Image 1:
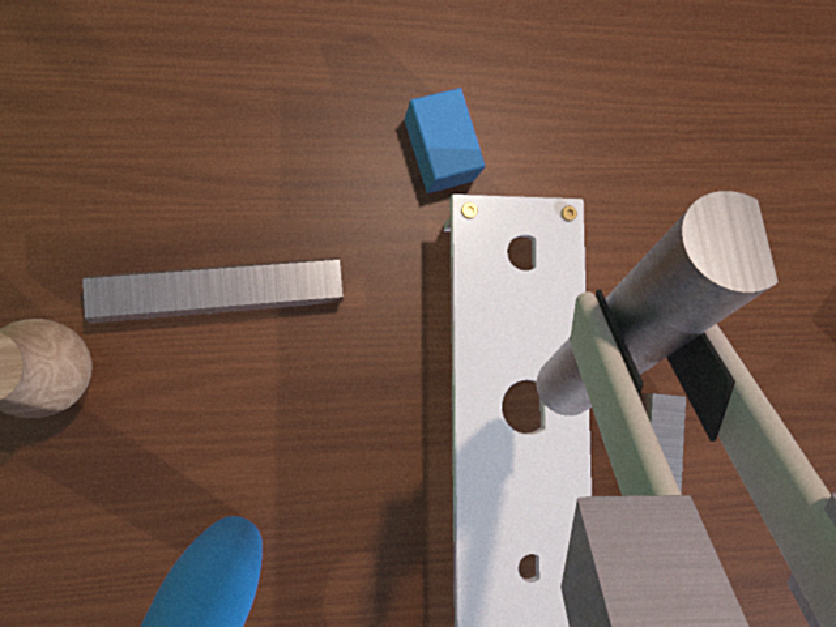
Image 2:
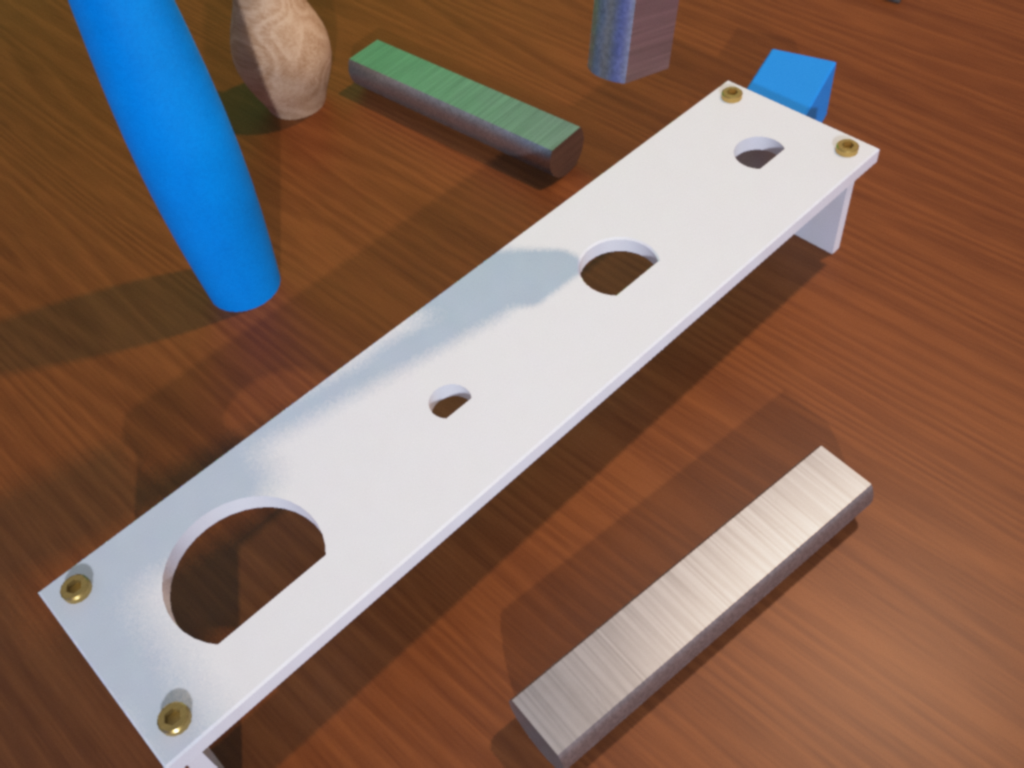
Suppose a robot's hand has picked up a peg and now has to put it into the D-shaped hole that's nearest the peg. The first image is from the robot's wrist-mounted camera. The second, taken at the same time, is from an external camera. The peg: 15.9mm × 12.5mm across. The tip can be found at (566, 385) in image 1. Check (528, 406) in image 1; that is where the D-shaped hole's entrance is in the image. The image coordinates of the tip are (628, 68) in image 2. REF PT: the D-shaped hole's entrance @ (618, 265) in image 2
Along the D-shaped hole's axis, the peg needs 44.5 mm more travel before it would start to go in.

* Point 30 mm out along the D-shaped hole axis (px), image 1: (561, 411)
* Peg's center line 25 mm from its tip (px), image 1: (598, 358)
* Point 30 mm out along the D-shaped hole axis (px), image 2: (618, 157)
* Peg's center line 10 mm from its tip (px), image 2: (635, 15)
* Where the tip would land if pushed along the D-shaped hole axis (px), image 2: (628, 240)
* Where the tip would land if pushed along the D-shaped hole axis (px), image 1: (516, 383)

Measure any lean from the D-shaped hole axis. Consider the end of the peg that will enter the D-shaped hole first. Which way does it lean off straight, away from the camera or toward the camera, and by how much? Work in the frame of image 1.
Away from the camera, 5°

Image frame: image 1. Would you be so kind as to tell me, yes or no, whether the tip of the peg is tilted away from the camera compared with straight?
Yes

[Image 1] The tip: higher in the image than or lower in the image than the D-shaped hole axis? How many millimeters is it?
7.1 mm higher

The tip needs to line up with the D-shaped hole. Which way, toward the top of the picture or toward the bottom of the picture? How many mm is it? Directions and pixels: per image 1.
7.1 mm down

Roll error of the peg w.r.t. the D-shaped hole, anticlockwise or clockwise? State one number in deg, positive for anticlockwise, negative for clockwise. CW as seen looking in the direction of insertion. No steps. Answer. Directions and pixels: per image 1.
1

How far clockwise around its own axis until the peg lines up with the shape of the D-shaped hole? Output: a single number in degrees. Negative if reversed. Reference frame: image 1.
1

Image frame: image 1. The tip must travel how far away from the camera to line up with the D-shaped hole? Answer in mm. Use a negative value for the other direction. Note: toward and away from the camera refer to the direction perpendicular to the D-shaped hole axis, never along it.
4.6

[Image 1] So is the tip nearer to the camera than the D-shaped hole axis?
Yes

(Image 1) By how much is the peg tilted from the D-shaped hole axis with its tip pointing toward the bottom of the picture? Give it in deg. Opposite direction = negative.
15

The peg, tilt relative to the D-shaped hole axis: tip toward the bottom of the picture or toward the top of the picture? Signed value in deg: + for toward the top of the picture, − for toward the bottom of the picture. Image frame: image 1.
-15

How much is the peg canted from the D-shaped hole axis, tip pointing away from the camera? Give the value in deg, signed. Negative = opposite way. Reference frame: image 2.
-14

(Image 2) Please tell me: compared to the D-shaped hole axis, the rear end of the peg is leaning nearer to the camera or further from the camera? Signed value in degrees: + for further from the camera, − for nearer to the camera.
14
